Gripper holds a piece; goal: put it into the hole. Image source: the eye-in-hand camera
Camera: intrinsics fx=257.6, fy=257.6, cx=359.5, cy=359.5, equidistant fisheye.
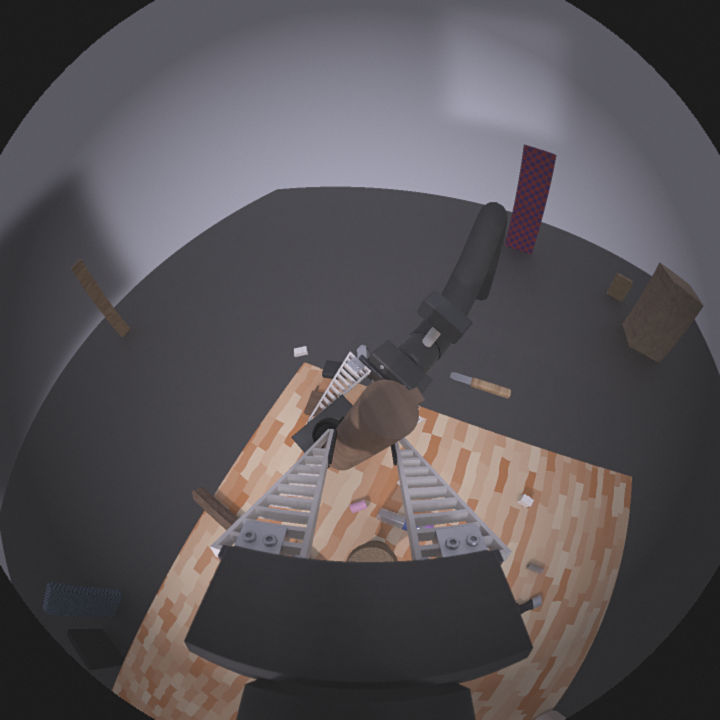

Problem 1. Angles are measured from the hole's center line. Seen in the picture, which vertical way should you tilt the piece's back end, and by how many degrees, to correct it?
Down, 8°
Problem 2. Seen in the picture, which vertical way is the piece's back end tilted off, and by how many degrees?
Up, 8°
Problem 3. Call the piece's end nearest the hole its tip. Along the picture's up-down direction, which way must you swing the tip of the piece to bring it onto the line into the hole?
Upward
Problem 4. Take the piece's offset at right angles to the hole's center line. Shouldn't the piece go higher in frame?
Yes
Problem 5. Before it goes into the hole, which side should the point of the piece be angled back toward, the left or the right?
It should be angled back toward the right.
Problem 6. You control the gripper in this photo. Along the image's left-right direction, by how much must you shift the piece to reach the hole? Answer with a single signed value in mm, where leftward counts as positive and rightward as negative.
+9 mm
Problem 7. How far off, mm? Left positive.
-9 mm
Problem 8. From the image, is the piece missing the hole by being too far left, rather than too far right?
No
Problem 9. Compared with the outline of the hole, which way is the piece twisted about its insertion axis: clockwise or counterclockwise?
It's twisted clockwise.
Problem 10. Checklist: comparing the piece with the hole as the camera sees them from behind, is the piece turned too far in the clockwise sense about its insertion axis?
Yes
